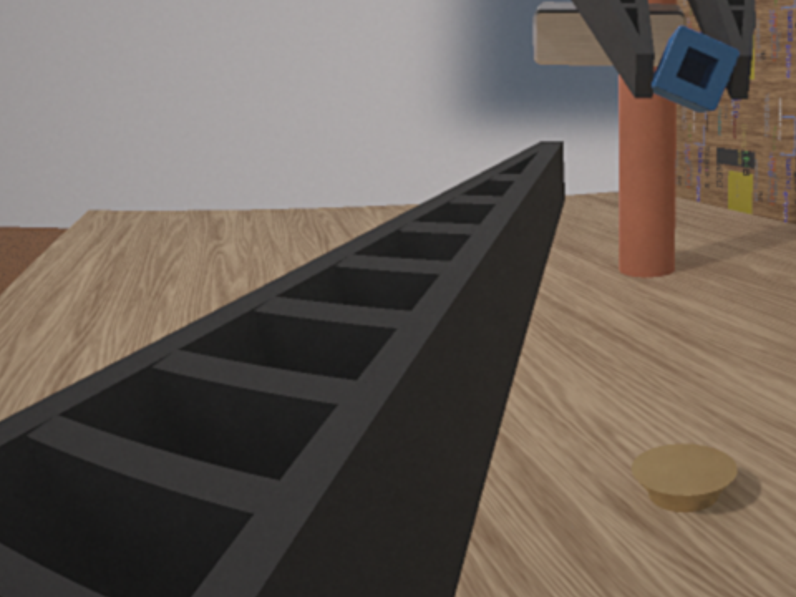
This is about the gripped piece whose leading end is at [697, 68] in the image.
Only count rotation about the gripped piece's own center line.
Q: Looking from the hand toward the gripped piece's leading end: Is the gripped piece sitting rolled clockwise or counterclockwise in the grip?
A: Counterclockwise

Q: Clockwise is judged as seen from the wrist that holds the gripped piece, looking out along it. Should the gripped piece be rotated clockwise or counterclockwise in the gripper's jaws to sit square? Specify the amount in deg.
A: Clockwise, 23.0°

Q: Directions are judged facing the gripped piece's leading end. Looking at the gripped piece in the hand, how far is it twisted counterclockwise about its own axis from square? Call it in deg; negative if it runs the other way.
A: -23.0
